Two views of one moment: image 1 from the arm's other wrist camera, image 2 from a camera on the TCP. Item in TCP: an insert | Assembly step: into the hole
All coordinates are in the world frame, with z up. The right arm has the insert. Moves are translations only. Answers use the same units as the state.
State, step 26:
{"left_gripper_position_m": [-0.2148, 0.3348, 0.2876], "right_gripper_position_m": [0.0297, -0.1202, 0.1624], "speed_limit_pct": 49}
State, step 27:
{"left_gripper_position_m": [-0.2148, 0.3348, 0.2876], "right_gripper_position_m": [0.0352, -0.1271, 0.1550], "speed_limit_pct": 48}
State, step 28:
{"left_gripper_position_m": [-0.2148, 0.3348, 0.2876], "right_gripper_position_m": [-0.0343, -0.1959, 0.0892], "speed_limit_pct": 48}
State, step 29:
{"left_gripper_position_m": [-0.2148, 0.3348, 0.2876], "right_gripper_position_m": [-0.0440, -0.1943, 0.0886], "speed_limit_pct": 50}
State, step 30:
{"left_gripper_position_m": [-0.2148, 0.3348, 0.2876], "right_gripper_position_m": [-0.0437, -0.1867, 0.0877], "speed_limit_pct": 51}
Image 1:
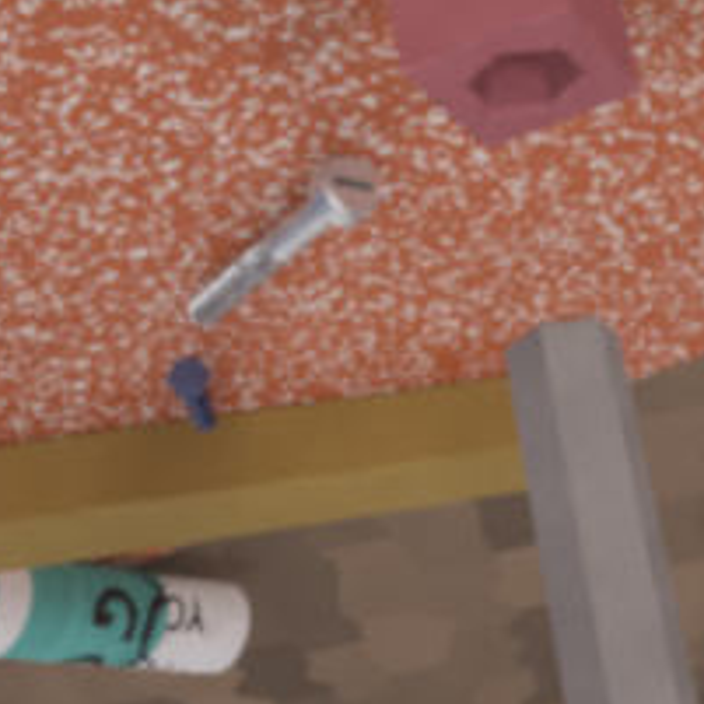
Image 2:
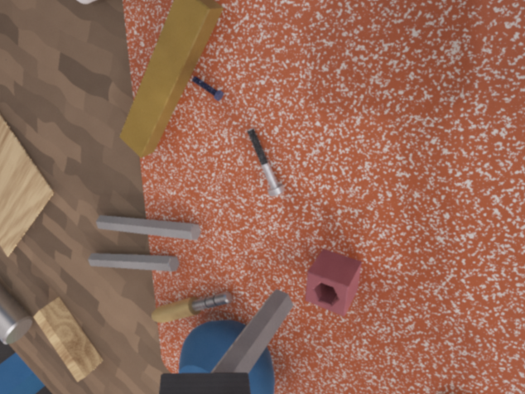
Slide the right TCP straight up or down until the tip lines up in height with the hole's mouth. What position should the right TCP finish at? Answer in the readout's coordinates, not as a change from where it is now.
[-0.0437, -0.1867, 0.0695]
